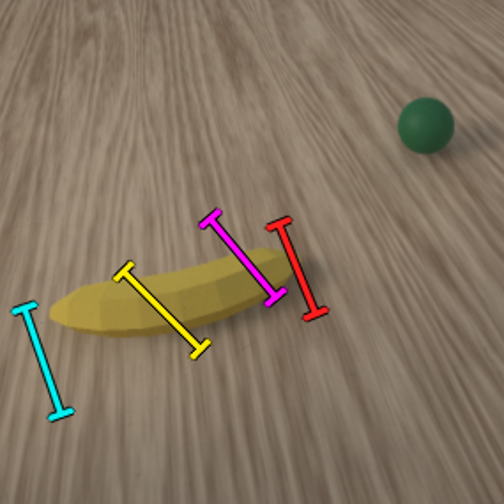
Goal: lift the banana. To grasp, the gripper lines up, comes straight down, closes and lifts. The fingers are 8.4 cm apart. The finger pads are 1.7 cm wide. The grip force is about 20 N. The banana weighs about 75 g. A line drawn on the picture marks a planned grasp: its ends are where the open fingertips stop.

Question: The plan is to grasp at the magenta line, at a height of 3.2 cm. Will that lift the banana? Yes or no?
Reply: No
